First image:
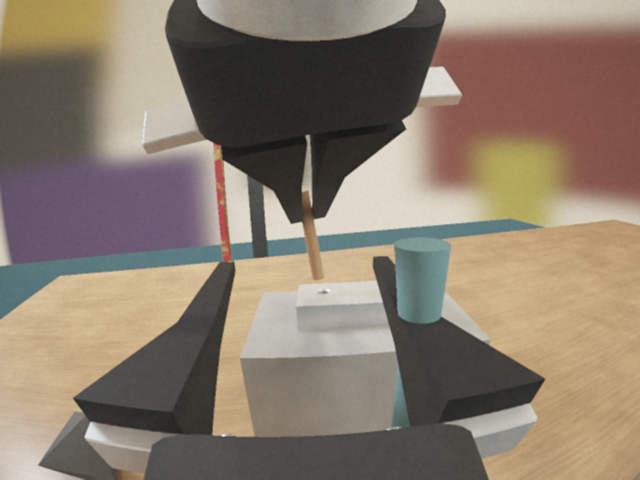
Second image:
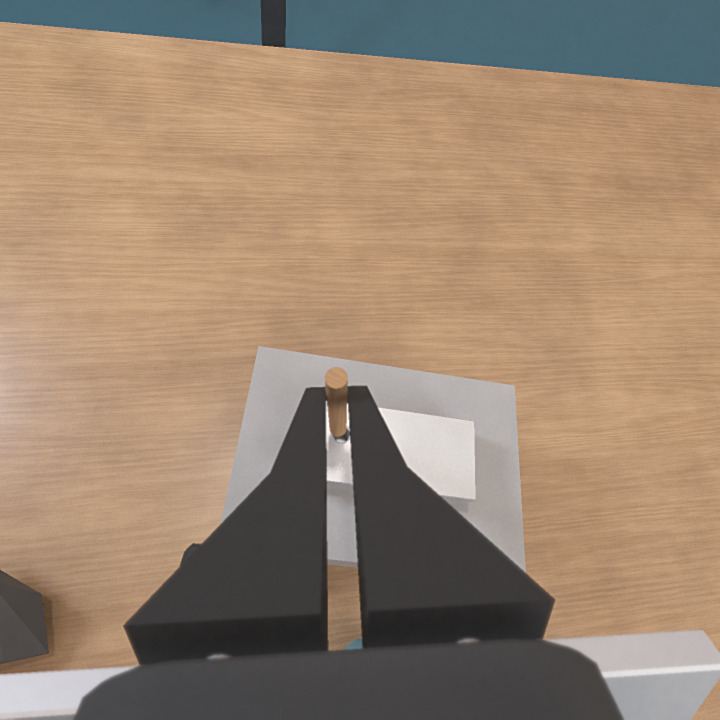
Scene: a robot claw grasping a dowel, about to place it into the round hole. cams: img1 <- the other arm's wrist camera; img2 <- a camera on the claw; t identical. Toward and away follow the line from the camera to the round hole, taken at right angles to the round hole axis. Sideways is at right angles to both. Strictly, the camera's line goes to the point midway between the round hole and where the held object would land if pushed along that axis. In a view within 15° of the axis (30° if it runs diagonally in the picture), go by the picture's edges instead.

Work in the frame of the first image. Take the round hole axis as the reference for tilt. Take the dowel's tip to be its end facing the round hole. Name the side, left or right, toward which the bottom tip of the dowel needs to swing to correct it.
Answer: left
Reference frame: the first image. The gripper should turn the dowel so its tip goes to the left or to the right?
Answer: So the tip goes to the left.
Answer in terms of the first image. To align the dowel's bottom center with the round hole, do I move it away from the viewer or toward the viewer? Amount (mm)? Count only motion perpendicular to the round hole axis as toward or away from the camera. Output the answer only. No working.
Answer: 1 mm away
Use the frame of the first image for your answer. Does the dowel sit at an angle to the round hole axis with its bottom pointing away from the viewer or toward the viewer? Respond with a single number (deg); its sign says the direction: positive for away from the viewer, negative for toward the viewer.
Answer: 1
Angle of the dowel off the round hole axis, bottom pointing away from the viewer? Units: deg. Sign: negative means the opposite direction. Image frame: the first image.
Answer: 1
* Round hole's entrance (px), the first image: (323, 291)
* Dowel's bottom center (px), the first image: (318, 278)
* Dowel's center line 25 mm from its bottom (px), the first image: (310, 237)
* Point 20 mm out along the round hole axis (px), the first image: (321, 259)
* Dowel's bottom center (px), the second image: (337, 428)
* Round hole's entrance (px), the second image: (341, 433)
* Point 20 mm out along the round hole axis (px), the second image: (348, 419)
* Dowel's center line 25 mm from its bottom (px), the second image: (337, 407)
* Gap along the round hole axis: 9 mm
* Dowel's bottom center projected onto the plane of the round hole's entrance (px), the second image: (335, 434)
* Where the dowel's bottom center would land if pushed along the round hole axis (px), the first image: (319, 292)
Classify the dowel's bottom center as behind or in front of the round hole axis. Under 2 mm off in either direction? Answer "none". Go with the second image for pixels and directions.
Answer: none
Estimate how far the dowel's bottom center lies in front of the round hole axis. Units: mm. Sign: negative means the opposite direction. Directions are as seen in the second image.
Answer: 1
